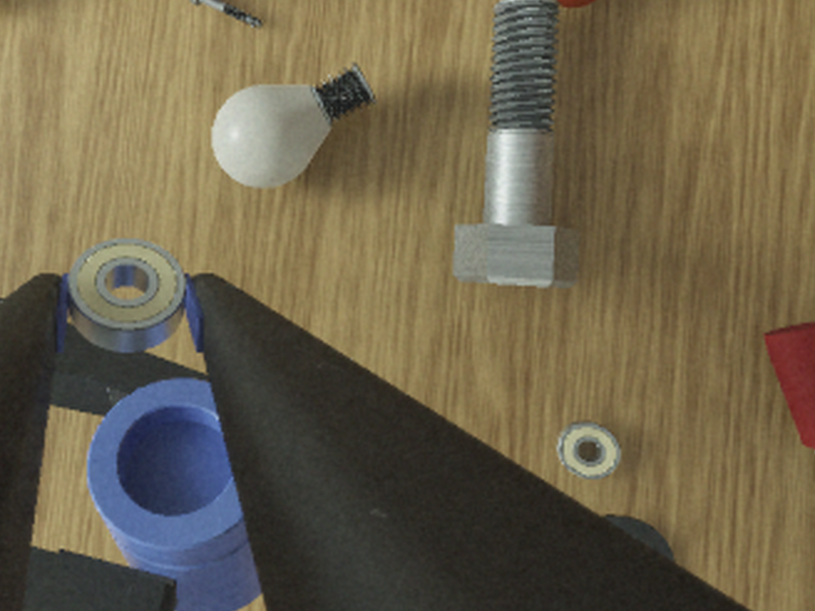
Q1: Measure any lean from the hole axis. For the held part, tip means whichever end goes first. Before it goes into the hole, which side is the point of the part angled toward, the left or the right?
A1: It's angled toward the left.
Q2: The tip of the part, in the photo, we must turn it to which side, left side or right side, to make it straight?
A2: right
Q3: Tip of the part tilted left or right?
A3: Left
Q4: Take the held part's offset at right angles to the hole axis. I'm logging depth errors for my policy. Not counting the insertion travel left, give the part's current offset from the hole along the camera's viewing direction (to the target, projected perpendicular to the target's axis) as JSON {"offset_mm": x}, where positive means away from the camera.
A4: {"offset_mm": 16.8}
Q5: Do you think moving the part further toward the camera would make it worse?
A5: No
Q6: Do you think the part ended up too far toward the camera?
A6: No
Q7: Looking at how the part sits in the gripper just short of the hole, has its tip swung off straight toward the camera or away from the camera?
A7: Its tip has swung 4° away from the camera.
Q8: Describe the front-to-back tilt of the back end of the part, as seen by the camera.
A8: Leaning toward the camera
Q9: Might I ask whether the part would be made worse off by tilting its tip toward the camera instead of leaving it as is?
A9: No
